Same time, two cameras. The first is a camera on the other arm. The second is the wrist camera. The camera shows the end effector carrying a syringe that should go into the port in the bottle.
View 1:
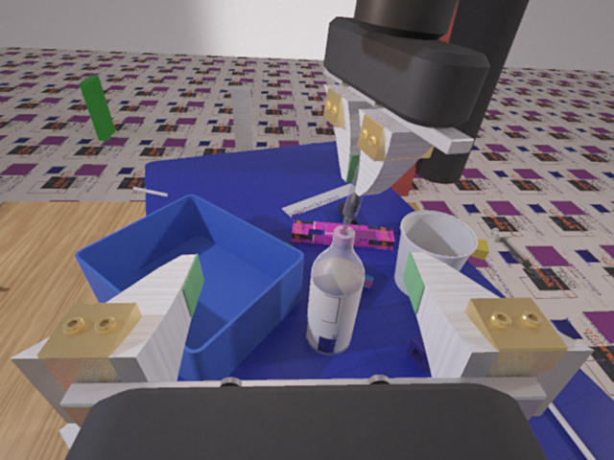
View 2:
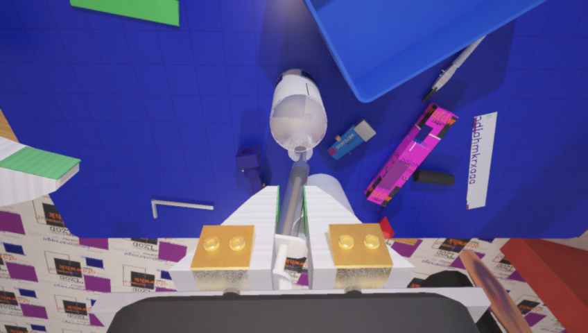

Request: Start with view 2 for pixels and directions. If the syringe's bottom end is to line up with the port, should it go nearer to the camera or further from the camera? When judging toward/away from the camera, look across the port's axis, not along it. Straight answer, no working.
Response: Nearer
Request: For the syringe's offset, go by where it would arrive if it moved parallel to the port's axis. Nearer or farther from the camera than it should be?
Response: farther
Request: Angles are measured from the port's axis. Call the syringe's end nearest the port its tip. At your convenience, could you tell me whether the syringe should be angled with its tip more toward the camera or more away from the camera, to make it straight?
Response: Away
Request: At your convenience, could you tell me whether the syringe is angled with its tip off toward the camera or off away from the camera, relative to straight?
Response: Toward
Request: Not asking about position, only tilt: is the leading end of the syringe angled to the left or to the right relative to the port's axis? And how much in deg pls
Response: 9.2 deg right
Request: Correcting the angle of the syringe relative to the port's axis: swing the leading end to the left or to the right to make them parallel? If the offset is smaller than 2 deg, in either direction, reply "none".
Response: Left
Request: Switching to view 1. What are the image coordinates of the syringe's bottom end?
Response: (345, 227)
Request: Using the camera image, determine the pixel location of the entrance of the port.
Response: (344, 232)
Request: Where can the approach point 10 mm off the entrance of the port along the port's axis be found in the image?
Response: (346, 220)
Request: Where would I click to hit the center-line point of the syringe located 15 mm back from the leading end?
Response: (350, 211)
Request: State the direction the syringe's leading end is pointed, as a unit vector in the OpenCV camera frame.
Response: [-0.15, 0.68, 0.72]
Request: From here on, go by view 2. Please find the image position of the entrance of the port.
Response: (300, 151)
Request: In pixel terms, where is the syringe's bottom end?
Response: (303, 155)
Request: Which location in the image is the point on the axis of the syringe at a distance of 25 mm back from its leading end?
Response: (297, 181)
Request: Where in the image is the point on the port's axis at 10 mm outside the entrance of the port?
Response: (301, 160)
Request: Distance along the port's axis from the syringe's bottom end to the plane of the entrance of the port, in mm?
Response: 3 mm
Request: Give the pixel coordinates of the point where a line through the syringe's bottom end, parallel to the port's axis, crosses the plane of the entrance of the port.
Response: (303, 153)
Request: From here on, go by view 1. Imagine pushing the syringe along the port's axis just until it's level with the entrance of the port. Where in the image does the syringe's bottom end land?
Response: (344, 230)
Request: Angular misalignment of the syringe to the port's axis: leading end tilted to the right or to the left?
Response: Left
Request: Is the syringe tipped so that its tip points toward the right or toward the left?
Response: Its tip points toward the left.
